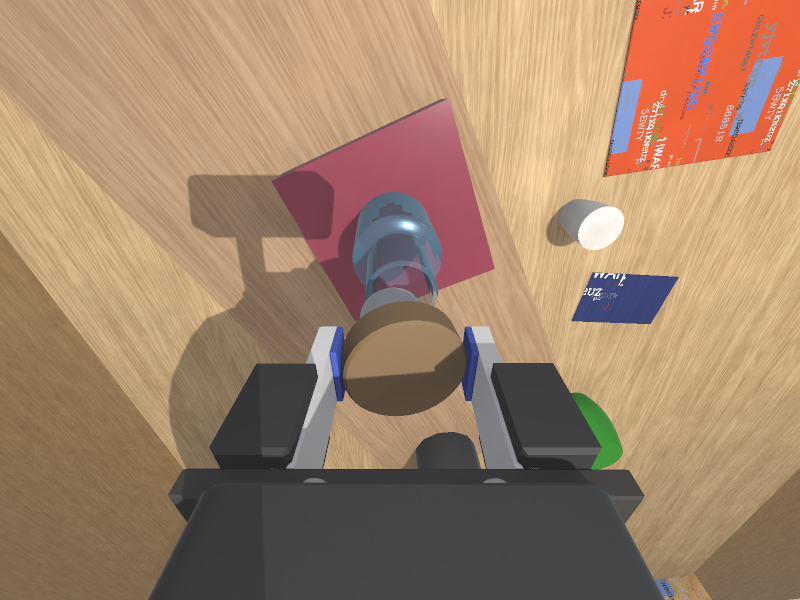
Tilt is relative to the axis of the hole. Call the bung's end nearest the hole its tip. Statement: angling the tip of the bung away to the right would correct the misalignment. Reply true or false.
true

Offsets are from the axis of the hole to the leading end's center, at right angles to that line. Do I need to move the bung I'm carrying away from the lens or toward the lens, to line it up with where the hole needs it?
I need to move it away from the lens.

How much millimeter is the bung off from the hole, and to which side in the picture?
5.7 mm to the left

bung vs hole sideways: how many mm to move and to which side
5.7 mm, right
